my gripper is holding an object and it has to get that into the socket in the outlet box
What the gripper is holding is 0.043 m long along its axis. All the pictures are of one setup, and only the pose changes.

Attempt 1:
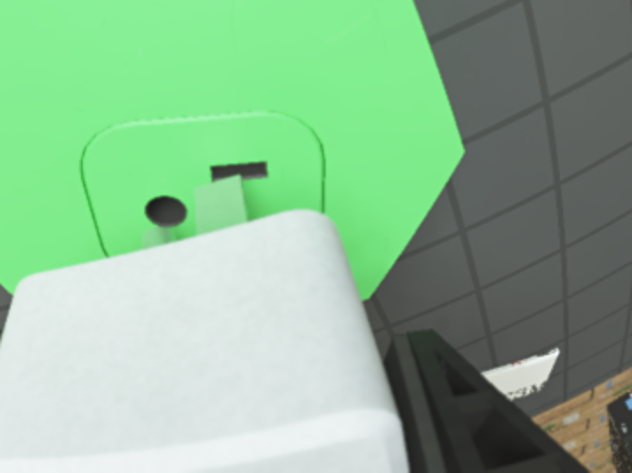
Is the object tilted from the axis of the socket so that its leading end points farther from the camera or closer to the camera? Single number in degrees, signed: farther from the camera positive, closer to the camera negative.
1
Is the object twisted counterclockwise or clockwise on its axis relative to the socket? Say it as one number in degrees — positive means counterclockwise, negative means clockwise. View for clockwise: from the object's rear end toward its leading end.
13
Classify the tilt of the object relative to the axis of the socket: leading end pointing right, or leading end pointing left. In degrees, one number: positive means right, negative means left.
-3
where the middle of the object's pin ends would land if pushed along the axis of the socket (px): (198, 216)

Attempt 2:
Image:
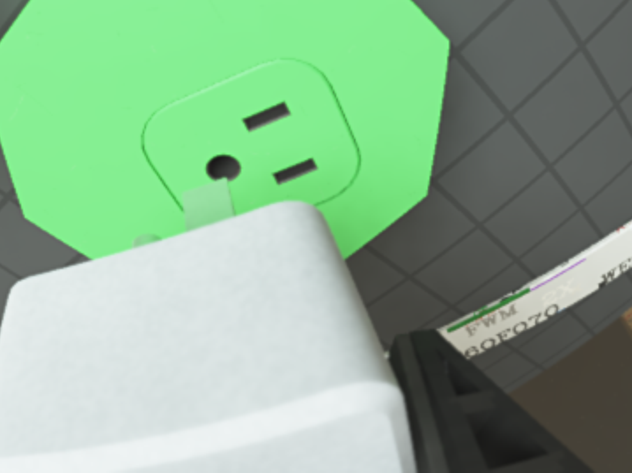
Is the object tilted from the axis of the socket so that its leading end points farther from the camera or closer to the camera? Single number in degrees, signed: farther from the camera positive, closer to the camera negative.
3
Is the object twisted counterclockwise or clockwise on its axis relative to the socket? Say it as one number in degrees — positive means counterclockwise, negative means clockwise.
-8
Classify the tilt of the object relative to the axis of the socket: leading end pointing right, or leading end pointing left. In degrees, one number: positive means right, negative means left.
-6
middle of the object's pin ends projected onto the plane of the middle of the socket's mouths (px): (190, 154)

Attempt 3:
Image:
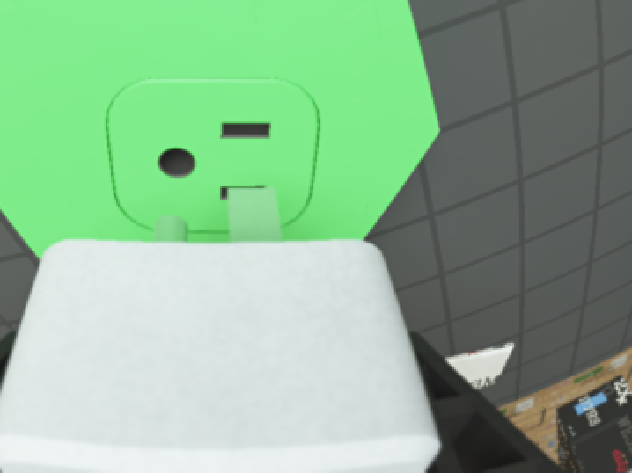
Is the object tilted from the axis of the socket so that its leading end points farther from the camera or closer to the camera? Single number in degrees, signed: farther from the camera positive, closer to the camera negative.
0
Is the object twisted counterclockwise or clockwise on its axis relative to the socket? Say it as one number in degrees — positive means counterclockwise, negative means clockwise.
0
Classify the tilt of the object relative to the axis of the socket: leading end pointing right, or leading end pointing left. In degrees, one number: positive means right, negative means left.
0
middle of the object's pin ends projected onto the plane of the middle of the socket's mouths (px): (213, 163)

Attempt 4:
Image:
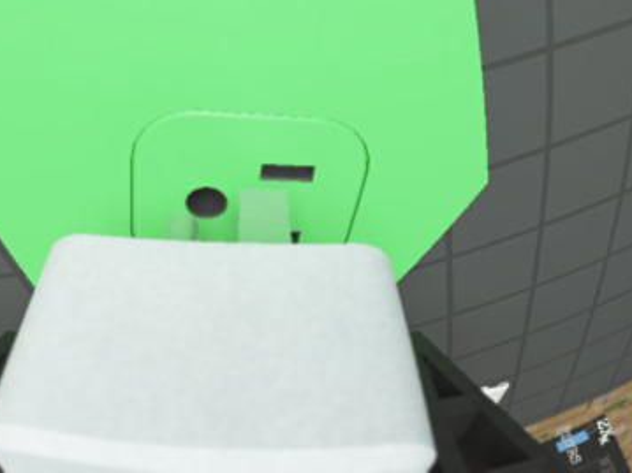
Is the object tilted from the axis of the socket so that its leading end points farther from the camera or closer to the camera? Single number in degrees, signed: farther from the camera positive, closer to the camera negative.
0
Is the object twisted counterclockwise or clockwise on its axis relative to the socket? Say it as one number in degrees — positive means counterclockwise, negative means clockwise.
5
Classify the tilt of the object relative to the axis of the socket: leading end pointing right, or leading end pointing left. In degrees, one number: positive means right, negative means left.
3
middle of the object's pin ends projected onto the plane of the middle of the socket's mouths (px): (223, 207)

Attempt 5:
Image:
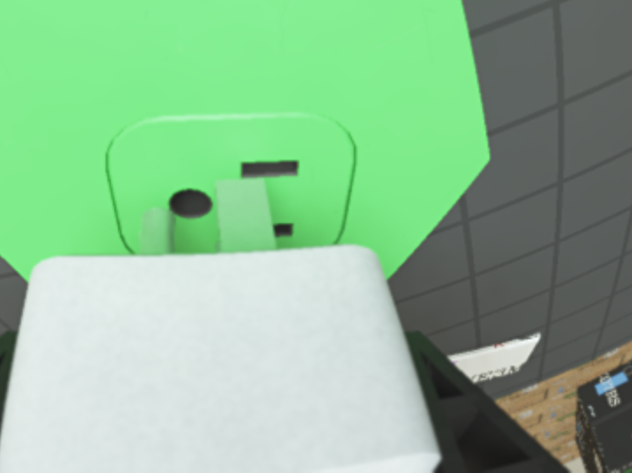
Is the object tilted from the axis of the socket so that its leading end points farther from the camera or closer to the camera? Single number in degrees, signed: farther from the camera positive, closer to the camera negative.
0
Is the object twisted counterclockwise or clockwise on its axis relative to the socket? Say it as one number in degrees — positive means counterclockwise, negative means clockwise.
-2
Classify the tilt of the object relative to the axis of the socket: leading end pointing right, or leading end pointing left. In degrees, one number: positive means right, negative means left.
-3
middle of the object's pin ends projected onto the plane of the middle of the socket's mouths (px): (201, 203)

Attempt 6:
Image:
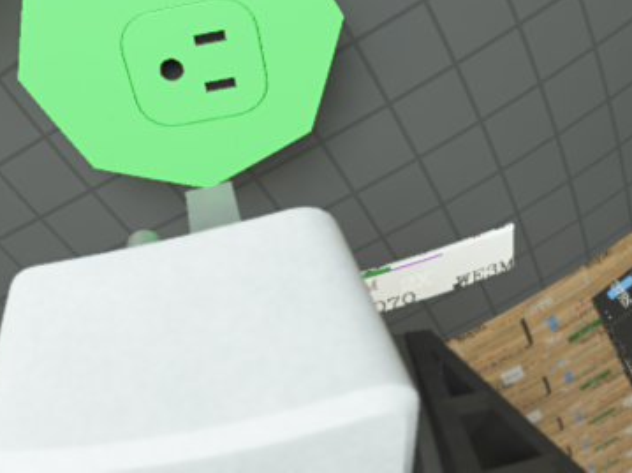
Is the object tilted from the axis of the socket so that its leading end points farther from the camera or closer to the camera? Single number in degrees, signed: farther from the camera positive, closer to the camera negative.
1
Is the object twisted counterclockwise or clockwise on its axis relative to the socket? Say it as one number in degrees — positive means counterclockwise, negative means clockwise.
1
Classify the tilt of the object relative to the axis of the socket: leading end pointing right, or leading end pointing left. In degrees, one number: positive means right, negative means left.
-7
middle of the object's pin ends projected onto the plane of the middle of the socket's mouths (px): (199, 60)

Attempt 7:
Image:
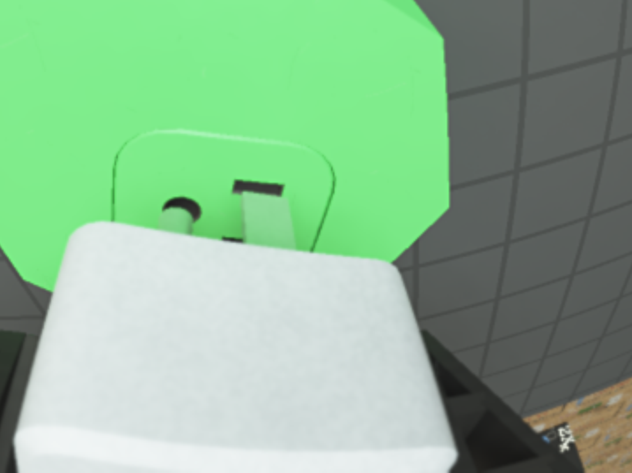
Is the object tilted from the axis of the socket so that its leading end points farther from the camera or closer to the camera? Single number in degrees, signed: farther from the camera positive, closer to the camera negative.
2
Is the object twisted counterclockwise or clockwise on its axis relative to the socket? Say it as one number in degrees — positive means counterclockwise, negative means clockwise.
-5
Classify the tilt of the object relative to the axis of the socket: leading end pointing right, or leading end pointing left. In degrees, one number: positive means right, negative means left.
-1
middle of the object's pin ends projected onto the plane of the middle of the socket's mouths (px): (217, 189)

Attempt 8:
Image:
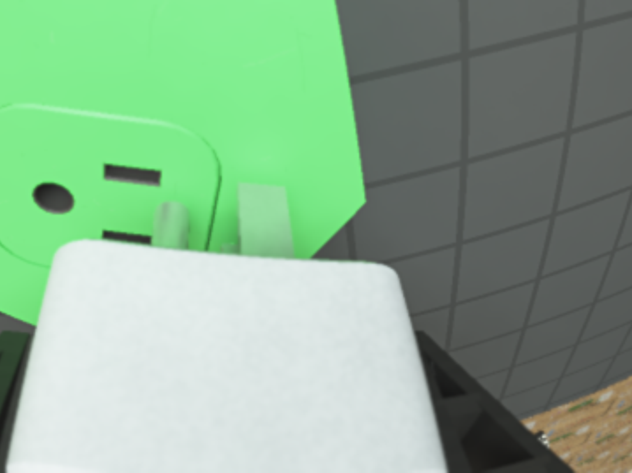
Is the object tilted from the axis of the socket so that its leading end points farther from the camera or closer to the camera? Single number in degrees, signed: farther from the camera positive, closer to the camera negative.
-4
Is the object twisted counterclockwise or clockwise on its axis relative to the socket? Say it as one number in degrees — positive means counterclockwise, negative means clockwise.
-1
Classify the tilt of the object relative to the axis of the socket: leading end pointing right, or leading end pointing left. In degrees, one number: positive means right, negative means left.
-1
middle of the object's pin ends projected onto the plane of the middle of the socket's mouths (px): (214, 211)
